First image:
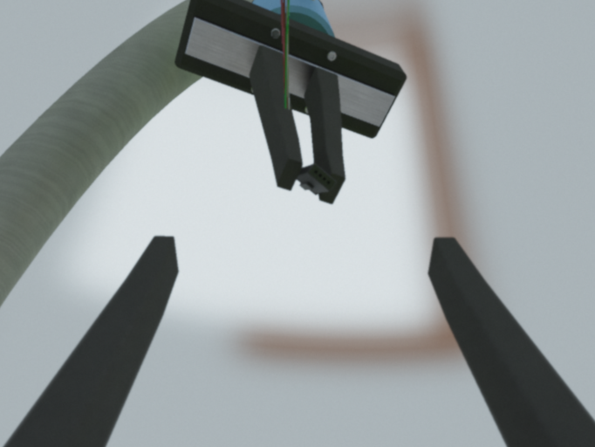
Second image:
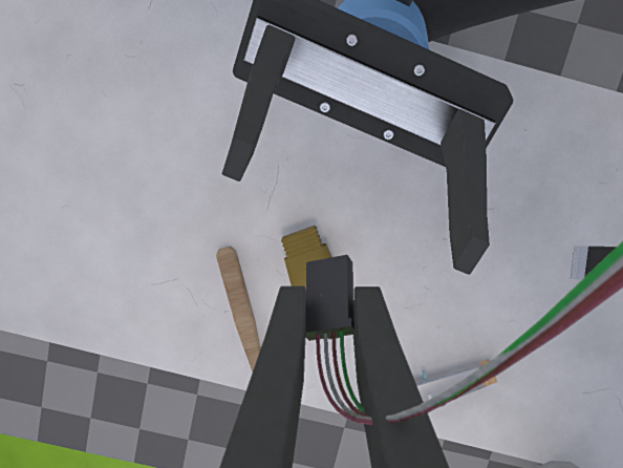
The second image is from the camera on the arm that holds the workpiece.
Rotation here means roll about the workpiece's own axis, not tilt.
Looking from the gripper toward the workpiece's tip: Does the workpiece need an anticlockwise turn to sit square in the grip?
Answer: no
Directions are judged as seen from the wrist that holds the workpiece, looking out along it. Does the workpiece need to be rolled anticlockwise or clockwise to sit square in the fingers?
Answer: clockwise
